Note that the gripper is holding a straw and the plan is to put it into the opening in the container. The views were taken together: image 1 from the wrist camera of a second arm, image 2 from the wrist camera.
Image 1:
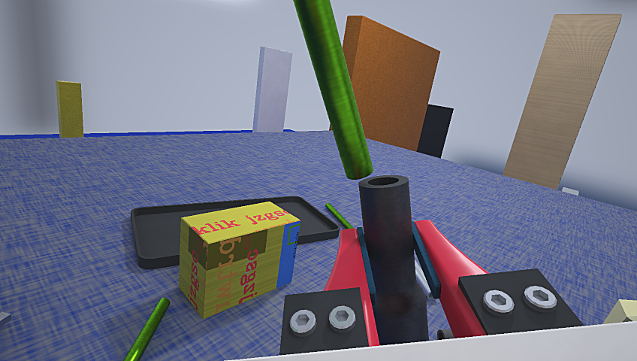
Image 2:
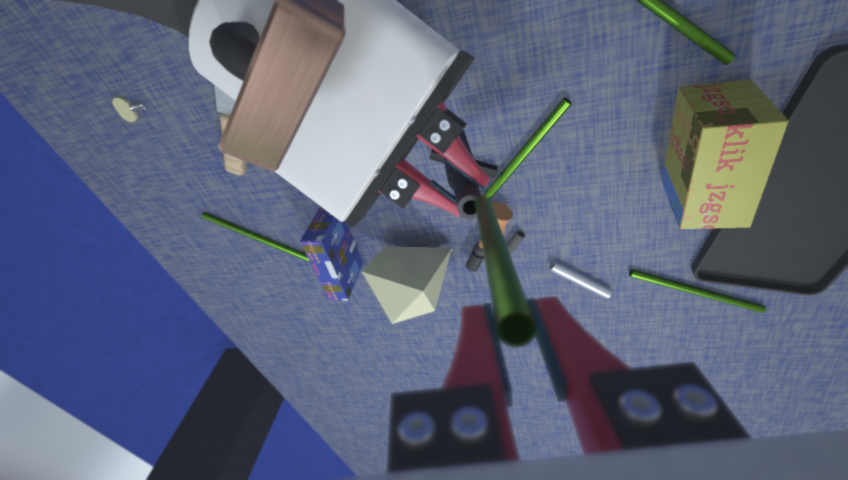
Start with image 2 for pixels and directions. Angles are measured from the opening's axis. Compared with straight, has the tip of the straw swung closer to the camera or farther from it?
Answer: farther
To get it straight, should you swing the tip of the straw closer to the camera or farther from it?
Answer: closer
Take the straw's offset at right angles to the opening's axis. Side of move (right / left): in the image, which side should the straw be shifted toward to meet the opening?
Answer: Left
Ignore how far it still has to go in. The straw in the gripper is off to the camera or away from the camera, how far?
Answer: To the camera, 1.6 mm.
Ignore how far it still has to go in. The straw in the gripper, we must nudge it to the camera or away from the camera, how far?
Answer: Away from the camera, 1.6 mm.
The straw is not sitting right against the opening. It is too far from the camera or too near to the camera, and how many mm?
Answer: Too near to the camera, by 1.6 mm.
